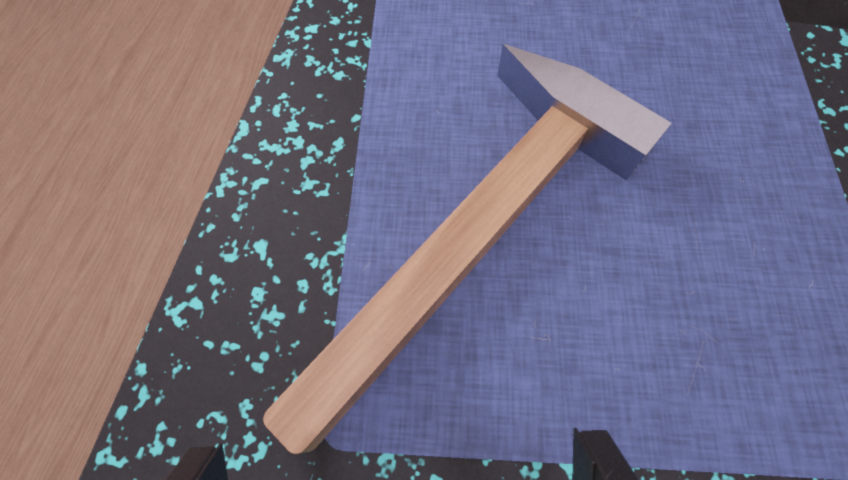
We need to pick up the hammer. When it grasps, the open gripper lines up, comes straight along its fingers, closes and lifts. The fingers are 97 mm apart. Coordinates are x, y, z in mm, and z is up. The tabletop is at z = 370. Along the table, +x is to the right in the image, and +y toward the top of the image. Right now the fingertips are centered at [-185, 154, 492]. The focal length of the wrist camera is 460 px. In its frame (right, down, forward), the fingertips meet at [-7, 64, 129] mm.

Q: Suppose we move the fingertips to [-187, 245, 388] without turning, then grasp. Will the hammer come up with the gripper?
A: No.

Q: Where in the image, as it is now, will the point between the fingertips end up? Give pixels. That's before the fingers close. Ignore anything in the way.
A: [412, 275]

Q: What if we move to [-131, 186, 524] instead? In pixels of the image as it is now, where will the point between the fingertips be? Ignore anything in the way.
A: [615, 329]

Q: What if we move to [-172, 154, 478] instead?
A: [446, 465]

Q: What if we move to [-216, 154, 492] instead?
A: [290, 468]

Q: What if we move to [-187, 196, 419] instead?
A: [408, 355]
